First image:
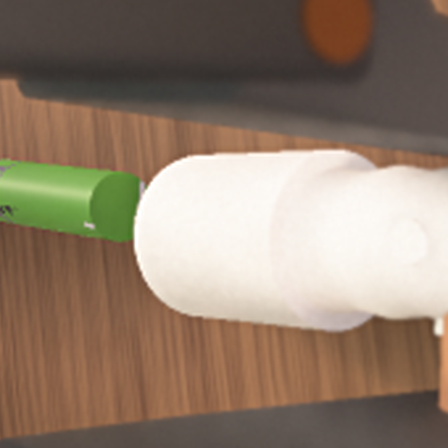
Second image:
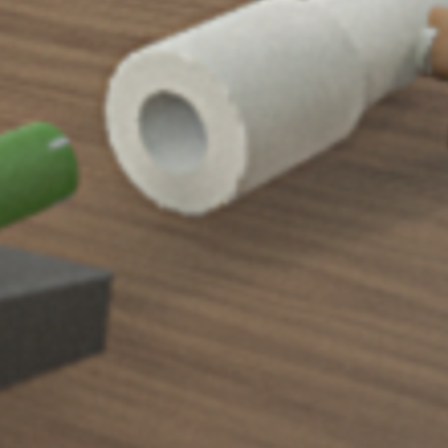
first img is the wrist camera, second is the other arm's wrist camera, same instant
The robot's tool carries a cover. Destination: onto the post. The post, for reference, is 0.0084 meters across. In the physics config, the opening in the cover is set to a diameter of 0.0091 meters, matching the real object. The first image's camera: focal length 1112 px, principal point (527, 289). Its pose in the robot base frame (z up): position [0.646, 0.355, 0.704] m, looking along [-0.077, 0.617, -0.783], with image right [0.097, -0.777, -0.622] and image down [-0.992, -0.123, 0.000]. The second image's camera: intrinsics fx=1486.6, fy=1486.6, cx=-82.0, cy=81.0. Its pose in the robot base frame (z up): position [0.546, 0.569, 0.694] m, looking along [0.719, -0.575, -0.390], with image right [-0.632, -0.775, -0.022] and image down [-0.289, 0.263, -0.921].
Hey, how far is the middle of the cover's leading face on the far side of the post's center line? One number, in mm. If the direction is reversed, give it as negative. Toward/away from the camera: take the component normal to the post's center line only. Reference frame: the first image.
1.1
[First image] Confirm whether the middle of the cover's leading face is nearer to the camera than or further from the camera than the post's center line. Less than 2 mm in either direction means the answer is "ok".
ok
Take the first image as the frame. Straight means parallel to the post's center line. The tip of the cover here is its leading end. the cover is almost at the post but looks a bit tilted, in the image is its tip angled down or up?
its tip is angled down.
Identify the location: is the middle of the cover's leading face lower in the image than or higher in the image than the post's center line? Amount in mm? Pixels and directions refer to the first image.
lower, 2.0 mm
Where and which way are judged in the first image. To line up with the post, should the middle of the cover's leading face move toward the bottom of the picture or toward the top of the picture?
up
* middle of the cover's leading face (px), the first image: (204, 236)
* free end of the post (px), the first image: (121, 207)
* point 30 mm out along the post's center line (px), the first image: (281, 229)
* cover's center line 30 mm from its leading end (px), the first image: (394, 242)
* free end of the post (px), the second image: (49, 162)
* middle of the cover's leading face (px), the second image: (171, 132)
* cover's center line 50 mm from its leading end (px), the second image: (419, 13)
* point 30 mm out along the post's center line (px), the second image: (246, 82)
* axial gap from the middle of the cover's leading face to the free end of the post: 15.7 mm
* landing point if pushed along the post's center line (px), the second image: (63, 177)
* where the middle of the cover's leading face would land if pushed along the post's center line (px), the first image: (127, 224)
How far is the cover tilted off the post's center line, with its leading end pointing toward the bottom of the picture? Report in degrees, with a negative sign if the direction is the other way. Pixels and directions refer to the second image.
2
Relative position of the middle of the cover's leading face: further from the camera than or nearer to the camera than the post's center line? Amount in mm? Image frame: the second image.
nearer, 1.2 mm
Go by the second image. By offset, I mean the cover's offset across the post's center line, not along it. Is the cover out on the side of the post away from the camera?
No
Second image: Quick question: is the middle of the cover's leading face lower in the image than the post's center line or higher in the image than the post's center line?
lower
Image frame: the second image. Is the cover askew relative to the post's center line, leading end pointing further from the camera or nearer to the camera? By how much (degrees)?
nearer, 4°
